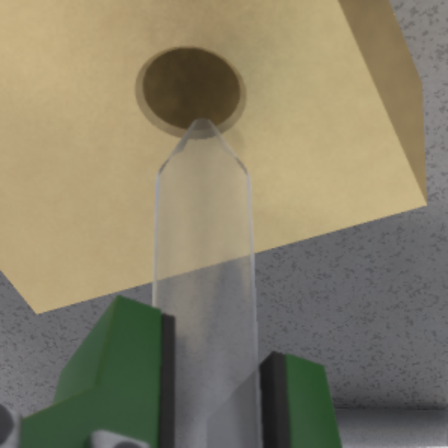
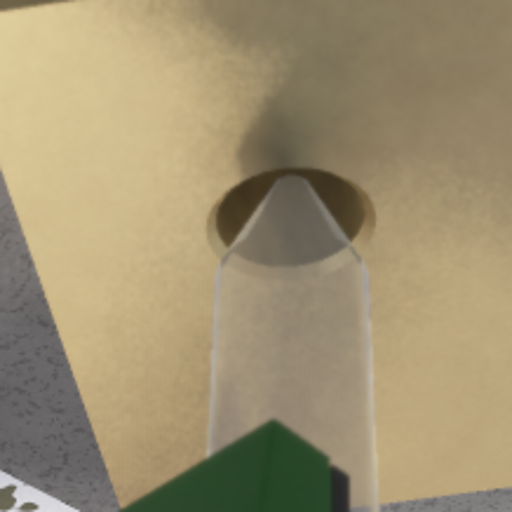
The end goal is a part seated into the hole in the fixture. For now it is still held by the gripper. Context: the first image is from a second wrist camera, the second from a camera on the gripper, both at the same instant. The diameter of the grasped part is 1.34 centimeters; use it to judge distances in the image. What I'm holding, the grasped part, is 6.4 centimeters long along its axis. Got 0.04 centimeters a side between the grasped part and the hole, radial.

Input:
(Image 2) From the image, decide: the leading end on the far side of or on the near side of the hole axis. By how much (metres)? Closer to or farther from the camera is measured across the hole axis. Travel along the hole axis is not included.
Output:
Near side, 0.006 m
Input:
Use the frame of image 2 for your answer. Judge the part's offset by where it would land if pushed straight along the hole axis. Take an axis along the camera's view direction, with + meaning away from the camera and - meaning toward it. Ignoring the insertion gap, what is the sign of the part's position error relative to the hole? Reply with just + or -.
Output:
-
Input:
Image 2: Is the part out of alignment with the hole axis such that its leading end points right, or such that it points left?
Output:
Right
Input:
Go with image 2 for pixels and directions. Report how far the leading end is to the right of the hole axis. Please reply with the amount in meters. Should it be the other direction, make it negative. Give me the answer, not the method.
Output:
0.000
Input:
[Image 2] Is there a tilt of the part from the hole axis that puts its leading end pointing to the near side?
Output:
No
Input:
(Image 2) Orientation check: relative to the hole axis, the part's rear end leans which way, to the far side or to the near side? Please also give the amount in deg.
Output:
Near side, 5°
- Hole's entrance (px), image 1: (190, 94)
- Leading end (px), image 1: (202, 127)
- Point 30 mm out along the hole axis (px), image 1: (165, 237)
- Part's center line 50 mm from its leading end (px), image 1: (204, 402)
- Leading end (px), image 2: (292, 188)
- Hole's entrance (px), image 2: (291, 226)
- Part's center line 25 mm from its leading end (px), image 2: (291, 396)
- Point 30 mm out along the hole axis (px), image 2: (321, 497)
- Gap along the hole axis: 0.000 m
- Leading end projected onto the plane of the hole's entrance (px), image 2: (291, 185)
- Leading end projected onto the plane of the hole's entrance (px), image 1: (202, 125)
